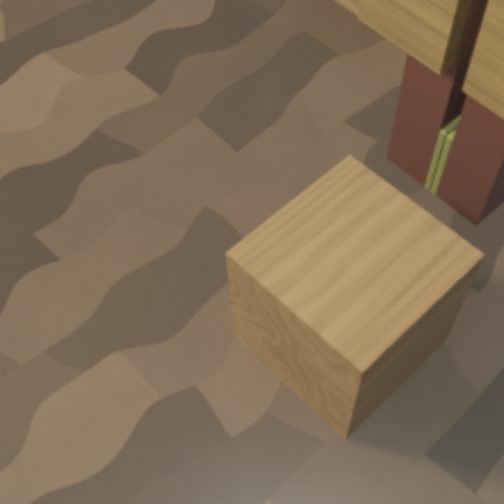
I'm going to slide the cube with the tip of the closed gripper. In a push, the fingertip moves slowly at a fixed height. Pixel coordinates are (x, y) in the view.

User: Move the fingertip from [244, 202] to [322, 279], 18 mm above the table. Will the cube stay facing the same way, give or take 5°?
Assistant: Yes.
